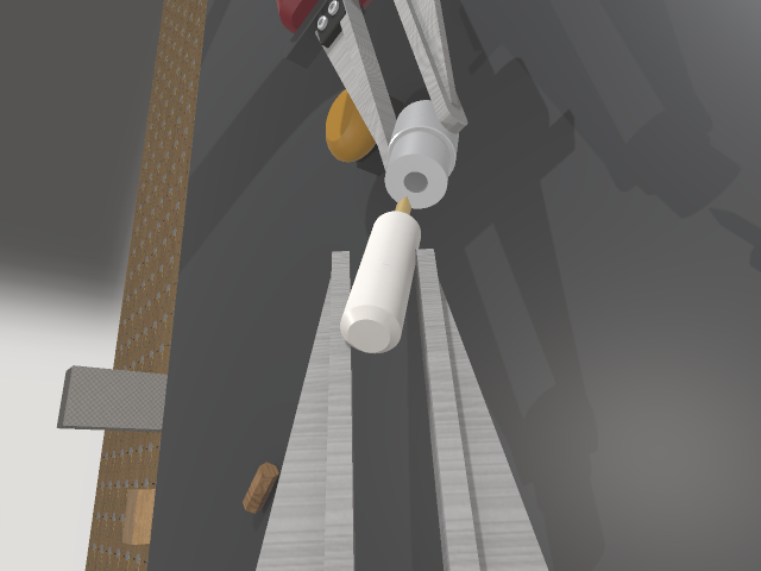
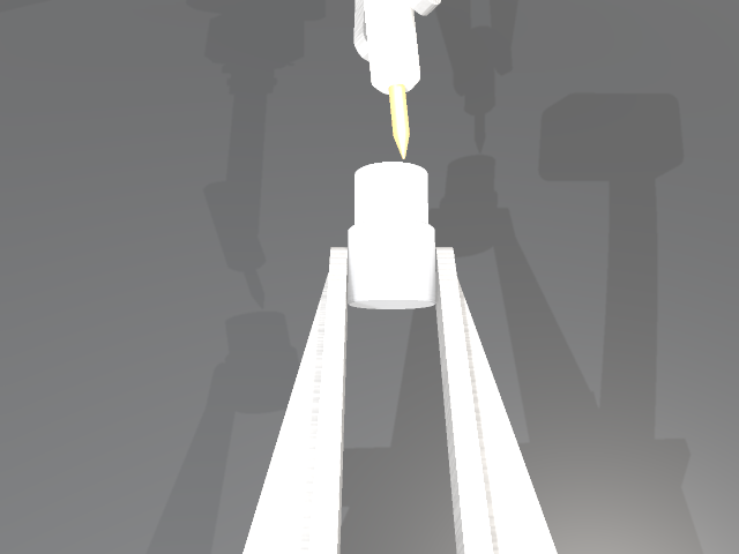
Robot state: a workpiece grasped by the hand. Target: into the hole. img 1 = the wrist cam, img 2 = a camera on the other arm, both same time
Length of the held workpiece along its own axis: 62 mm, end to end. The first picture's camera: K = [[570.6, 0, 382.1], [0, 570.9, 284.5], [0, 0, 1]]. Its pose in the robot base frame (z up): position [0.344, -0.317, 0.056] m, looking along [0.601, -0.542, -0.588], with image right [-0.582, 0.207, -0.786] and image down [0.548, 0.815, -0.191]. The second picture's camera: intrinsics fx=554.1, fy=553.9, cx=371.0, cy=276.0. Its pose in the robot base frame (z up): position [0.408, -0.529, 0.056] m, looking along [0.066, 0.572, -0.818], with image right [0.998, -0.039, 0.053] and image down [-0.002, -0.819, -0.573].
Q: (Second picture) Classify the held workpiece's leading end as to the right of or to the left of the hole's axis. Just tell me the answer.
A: right
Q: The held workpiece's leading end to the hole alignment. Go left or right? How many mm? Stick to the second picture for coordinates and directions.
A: left, 3.3 mm
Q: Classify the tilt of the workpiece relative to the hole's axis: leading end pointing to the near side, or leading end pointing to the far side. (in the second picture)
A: far side
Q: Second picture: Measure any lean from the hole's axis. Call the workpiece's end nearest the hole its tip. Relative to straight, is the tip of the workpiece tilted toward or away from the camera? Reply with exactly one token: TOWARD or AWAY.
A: AWAY
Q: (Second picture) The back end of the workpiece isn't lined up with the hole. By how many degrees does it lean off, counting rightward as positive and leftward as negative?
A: -5.1°
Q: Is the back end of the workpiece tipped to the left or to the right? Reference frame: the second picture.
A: left
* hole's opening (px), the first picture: (415, 182)
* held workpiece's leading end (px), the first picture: (406, 197)
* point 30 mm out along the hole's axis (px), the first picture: (402, 245)
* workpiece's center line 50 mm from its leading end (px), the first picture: (378, 299)
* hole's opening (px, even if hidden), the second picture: (391, 175)
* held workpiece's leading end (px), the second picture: (403, 158)
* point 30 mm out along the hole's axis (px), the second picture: (390, 65)
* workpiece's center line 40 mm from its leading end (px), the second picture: (388, 8)
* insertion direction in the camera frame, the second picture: [0.00, 0.99, -0.17]
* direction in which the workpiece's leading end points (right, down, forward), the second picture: [0.09, 0.99, -0.09]
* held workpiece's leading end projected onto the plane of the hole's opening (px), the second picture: (404, 175)
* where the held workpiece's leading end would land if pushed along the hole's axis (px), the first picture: (408, 189)
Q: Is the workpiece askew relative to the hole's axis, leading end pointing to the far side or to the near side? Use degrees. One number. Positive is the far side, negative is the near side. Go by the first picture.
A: 6.7
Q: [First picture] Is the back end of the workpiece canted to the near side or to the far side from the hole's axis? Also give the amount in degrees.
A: near side, 6.7 degrees
